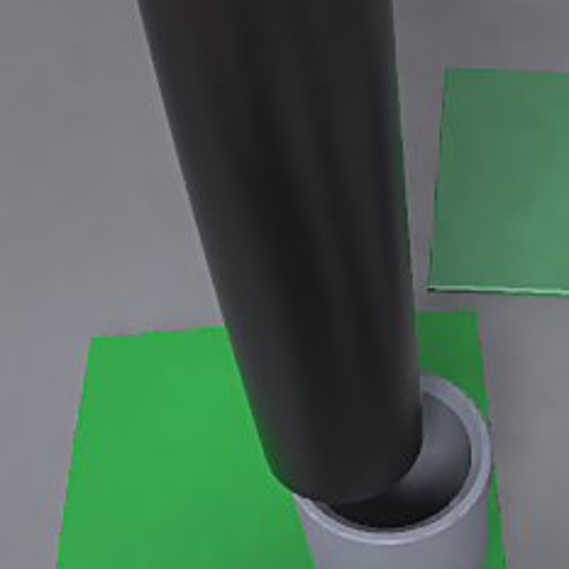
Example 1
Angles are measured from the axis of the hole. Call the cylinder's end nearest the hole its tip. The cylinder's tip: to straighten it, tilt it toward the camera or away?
Away, by 4°.
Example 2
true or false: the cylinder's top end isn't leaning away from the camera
false
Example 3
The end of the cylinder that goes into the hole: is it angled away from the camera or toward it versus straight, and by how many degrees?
Toward the camera, 4°
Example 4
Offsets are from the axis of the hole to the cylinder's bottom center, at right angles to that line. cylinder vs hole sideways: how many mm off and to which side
6 mm, left
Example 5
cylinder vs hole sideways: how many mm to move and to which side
6 mm, right
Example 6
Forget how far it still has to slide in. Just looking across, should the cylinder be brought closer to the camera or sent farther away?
closer
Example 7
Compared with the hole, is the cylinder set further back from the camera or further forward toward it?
Further back
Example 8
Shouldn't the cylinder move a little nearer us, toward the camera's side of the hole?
Yes
